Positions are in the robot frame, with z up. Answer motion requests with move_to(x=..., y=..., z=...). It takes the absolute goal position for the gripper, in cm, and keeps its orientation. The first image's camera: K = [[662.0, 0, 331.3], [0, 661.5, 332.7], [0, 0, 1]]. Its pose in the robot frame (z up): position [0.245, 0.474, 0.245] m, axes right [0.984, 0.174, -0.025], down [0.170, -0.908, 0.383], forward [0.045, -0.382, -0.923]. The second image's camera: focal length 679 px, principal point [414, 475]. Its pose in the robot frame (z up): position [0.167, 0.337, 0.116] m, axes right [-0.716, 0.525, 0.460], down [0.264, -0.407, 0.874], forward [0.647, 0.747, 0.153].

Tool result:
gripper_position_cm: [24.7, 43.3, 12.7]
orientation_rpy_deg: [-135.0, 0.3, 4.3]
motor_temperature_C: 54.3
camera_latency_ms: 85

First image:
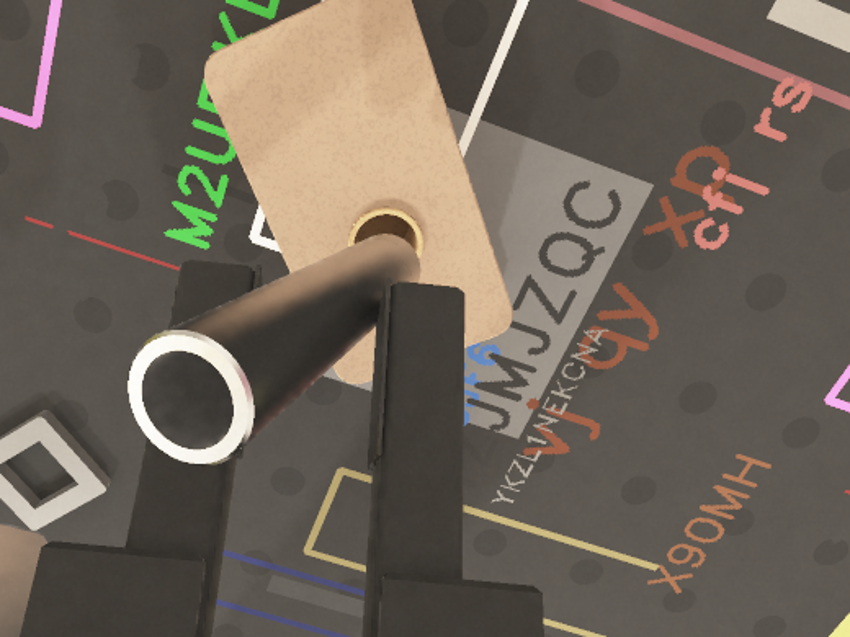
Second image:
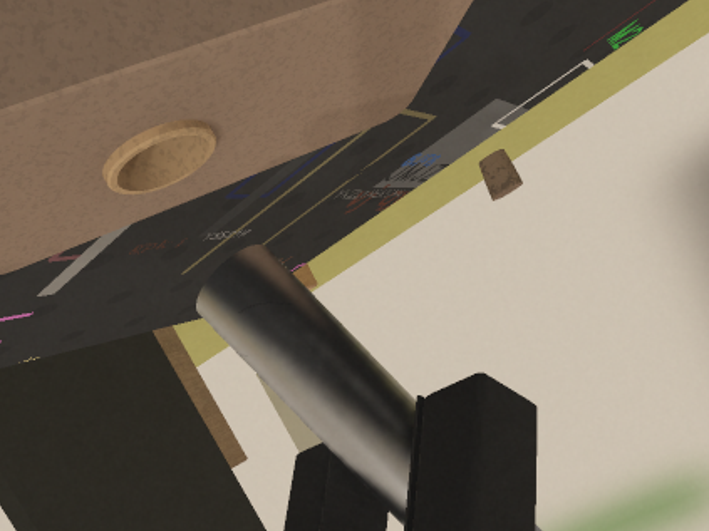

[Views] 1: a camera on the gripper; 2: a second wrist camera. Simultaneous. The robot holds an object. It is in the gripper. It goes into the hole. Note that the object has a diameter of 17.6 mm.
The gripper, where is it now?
[24.7, 43.3, 12.7]
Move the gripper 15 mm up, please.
move_to(x=24.7, y=43.3, z=14.2)
